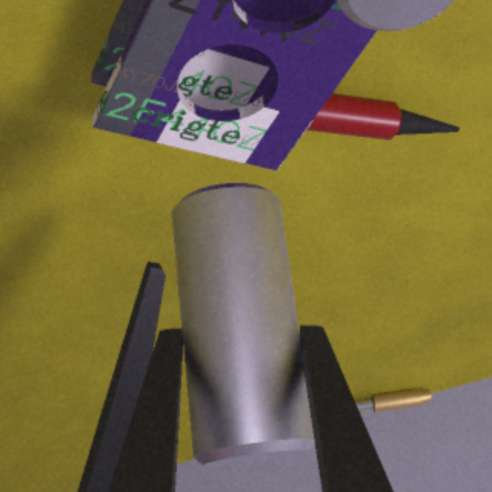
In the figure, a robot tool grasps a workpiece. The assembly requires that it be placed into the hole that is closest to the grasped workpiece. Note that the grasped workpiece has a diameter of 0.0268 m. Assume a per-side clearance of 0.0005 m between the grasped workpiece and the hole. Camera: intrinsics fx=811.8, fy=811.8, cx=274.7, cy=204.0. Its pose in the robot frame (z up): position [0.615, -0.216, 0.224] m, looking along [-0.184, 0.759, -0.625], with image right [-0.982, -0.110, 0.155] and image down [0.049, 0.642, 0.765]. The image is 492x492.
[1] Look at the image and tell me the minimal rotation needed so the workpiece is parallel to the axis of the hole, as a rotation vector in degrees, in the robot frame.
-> [17, 1, 0]
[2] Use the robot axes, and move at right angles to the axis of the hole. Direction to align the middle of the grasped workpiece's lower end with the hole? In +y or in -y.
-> -y
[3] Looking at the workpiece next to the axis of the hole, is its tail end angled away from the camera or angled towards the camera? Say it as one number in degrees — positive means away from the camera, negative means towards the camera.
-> 16.9
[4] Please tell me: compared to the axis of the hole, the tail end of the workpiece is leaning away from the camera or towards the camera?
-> Away
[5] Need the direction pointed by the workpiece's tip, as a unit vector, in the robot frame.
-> [0.01, -0.29, -0.96]
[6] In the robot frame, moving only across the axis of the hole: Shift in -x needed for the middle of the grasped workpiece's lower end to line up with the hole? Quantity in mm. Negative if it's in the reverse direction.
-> 5
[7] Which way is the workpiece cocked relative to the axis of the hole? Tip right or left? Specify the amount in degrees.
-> Right, 2.2 degrees
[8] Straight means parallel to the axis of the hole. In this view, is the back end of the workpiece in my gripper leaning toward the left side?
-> Yes
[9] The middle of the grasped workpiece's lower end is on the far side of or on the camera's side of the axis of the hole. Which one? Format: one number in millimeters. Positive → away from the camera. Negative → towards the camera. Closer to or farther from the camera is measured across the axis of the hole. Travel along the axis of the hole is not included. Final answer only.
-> 3
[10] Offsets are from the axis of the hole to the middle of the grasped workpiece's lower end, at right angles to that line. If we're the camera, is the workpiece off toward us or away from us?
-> away from us
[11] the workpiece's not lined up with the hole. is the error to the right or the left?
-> to the left
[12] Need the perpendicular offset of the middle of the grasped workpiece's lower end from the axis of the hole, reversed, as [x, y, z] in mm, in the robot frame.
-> [-5.0, -4.0, 0.0]
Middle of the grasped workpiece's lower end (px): (225, 202)
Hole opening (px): (228, 84)
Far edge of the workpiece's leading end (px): (229, 218)
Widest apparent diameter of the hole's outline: 102 px
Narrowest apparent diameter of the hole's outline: 76 px
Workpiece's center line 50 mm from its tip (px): (249, 407)
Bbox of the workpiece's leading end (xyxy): [179, 182, 270, 219]
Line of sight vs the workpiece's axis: 67.5 degrees
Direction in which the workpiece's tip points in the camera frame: [-0.13, -0.92, 0.37]
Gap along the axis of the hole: 38 mm
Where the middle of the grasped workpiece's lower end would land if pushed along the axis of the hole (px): (209, 96)
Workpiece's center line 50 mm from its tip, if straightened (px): (253, 385)
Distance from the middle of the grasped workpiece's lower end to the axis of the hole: 6 mm
